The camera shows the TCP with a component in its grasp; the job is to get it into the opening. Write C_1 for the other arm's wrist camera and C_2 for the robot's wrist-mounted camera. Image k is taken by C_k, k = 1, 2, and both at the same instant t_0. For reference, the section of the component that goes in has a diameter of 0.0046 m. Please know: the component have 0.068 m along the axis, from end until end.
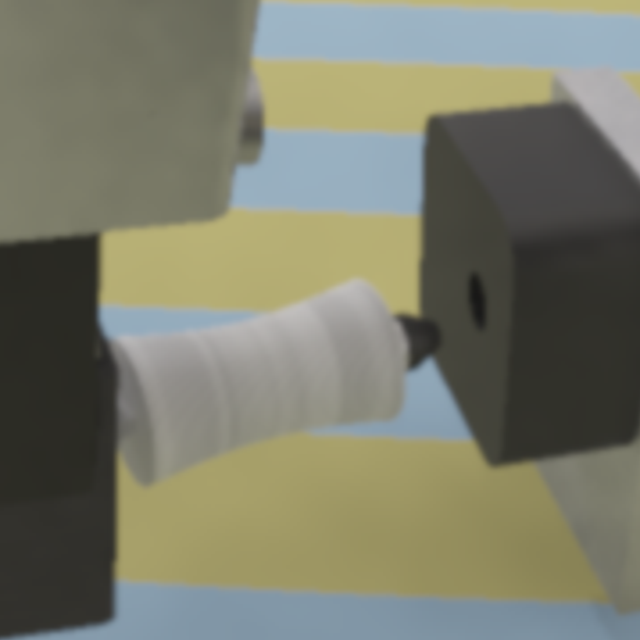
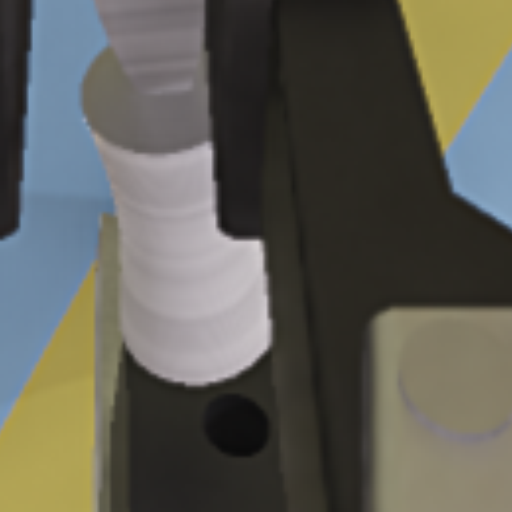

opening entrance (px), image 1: x=477, y=301
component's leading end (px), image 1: x=434, y=334
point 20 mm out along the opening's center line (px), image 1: x=224, y=334
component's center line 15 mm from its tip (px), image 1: x=256, y=380
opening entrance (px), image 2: x=236, y=424
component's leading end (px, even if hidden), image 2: x=208, y=366
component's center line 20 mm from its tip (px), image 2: x=174, y=146
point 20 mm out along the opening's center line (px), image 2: x=273, y=202
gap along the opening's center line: 0.0042 m
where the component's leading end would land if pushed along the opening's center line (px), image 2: x=201, y=410
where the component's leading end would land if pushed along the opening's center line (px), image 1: x=486, y=327
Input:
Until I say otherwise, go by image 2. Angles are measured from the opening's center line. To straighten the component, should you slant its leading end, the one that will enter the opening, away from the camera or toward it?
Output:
toward
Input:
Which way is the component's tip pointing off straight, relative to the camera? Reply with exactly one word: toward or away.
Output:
away
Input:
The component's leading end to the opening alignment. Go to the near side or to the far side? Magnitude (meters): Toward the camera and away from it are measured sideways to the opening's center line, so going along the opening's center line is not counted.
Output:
near side, 0.0004 m
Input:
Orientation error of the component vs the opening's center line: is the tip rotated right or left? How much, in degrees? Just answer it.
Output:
right, 12°
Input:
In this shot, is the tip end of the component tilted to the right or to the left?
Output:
It's tilted to the right.
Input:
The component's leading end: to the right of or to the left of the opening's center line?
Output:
left
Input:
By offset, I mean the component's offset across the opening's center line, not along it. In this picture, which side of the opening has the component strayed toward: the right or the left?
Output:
It has strayed toward the left.
